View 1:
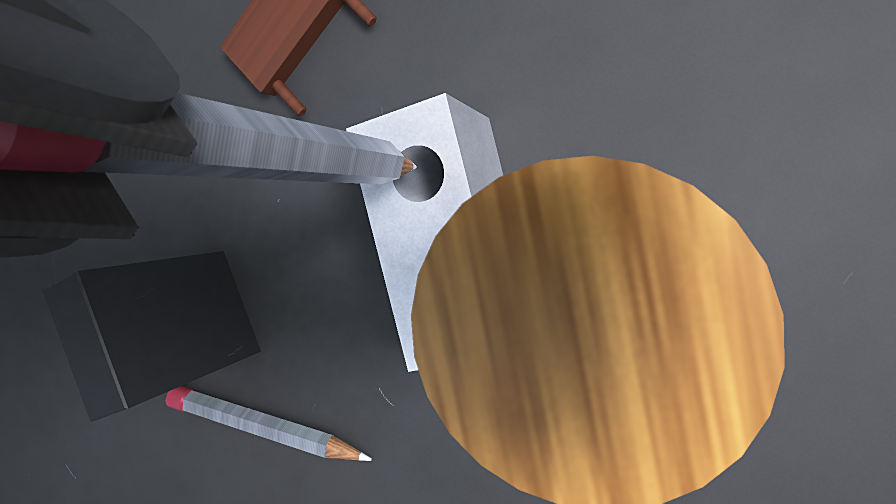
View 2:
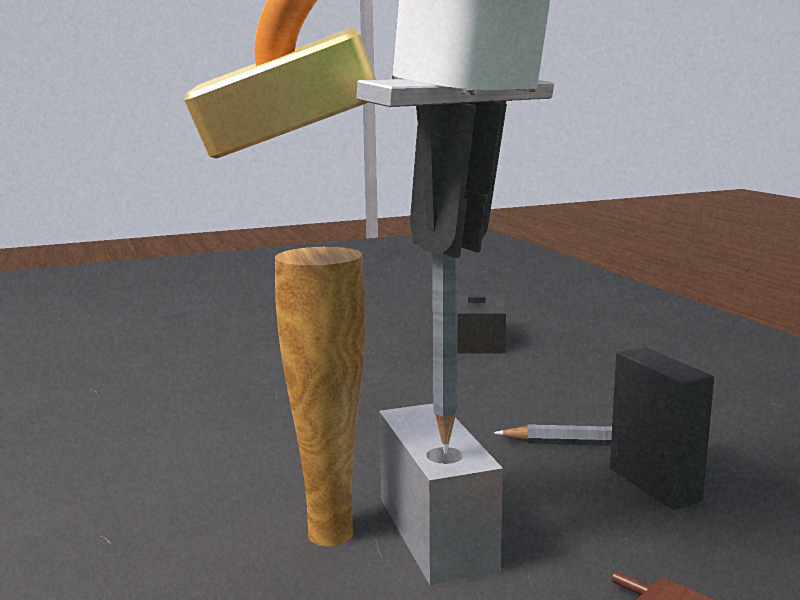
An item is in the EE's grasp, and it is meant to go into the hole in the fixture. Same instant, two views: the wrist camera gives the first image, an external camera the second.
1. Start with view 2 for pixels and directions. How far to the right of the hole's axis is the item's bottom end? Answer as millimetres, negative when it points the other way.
0.2
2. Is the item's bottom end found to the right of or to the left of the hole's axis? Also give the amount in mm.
Right, 0.2 mm
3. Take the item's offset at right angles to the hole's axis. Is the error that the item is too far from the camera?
No
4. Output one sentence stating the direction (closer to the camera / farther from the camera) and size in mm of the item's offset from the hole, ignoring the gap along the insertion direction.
The item is 1.7 mm closer to the camera.
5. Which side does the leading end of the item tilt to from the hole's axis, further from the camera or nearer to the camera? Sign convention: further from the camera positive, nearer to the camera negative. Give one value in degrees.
0
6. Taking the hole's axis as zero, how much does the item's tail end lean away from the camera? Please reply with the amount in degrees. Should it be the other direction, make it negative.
0
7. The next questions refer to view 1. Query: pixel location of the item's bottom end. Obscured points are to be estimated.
(414, 166)
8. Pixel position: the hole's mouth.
(417, 173)
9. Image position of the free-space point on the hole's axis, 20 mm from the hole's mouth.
(383, 170)
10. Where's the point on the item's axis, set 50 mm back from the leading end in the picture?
(299, 151)
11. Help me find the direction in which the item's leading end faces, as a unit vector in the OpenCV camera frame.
[0.32, -0.10, 0.94]
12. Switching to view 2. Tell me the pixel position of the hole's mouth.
(444, 455)
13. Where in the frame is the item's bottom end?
(445, 453)
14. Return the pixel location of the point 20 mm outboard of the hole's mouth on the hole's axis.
(444, 407)
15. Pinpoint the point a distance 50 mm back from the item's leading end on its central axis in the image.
(445, 330)
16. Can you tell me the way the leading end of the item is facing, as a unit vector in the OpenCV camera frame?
[0.02, 0.96, 0.26]
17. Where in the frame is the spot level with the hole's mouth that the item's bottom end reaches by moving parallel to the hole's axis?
(445, 457)
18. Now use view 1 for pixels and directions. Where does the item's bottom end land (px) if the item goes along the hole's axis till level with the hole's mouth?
(417, 167)
